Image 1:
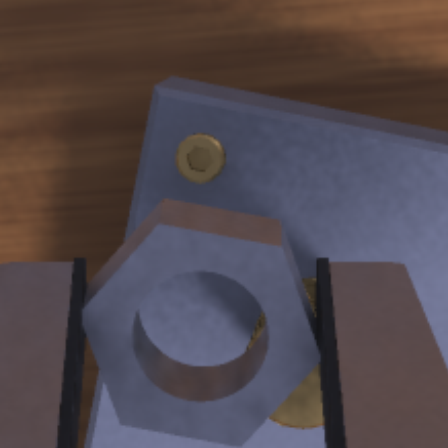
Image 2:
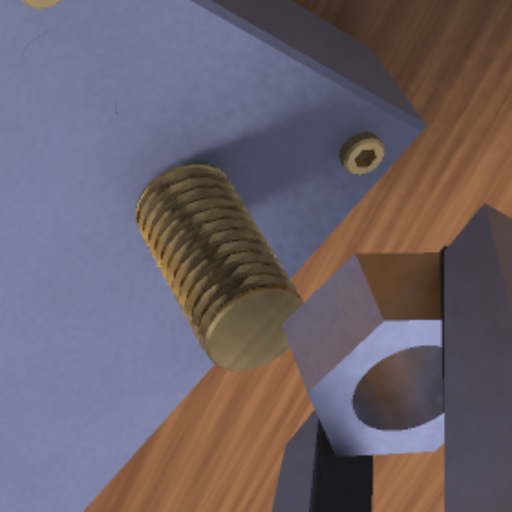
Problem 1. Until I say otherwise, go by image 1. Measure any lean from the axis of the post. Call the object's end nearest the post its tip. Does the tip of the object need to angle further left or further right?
Further right
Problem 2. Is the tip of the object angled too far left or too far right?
Too far left
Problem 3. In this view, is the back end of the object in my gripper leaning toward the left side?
No
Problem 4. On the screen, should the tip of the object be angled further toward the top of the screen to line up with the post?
No
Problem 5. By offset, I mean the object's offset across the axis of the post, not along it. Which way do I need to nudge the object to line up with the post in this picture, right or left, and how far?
Right, 8 mm
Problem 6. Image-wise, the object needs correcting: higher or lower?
Lower
